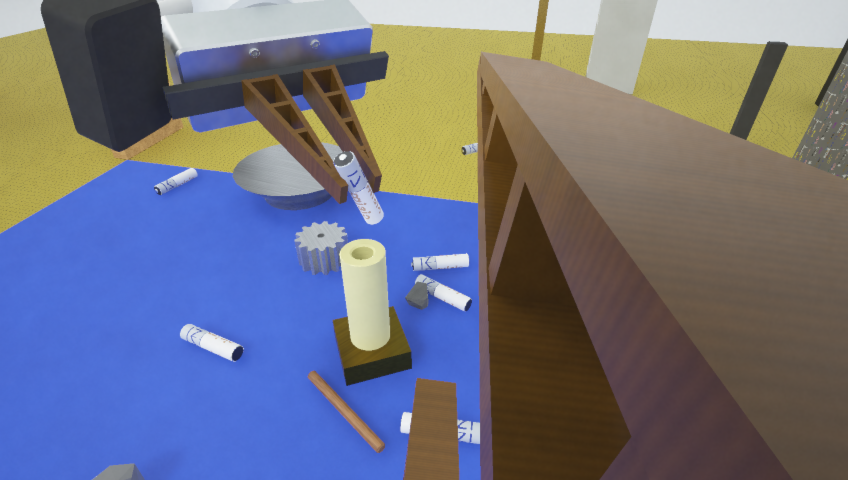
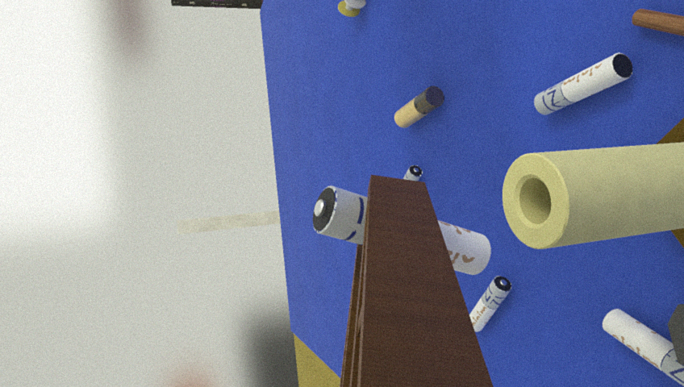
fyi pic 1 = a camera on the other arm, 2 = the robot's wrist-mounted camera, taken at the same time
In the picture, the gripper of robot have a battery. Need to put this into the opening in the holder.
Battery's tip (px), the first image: [374, 217]
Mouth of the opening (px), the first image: [362, 251]
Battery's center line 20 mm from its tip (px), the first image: [361, 192]
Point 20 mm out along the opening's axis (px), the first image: [359, 220]
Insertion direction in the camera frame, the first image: [0.00, 0.81, 0.59]
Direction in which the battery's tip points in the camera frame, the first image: [0.24, 0.58, 0.78]
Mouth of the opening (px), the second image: [531, 201]
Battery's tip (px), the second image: [476, 254]
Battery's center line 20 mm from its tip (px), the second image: [413, 235]
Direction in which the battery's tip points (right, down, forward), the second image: [0.86, 0.28, 0.44]
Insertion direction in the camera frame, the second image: [0.95, -0.08, 0.32]
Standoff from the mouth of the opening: 15.5 mm
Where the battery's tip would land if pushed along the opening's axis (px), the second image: [527, 247]
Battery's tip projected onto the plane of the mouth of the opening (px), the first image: [376, 240]
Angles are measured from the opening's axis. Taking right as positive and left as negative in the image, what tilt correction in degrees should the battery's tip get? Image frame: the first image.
-17°
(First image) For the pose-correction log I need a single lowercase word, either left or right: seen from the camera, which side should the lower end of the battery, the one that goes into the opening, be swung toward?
left
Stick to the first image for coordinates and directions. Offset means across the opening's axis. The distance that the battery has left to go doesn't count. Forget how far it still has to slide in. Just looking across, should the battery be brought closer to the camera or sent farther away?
closer
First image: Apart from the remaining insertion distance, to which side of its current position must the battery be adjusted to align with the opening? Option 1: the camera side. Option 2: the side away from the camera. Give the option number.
1
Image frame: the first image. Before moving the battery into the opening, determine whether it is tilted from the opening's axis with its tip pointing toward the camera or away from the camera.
Away
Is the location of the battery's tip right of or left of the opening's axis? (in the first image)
Right
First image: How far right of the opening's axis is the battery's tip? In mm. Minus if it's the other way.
+8.0
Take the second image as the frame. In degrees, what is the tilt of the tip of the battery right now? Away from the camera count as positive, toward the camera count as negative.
+12°
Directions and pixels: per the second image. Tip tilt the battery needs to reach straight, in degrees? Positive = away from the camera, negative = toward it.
-12°
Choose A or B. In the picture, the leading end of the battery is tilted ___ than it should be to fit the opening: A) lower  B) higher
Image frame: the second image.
A
